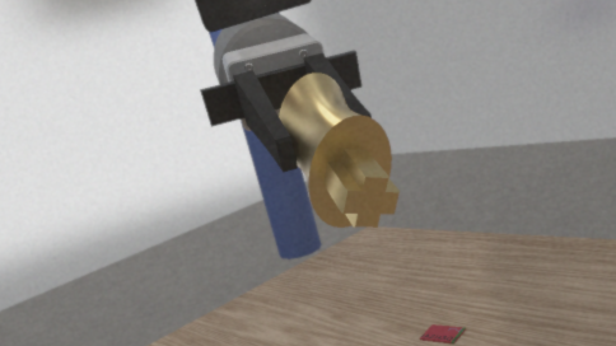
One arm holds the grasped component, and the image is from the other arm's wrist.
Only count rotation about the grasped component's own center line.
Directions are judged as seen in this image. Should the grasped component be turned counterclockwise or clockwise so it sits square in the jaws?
counterclockwise

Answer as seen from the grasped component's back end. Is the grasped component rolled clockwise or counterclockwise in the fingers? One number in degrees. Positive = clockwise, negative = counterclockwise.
-20

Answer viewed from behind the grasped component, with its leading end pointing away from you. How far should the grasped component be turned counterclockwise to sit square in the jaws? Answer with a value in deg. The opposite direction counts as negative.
-20
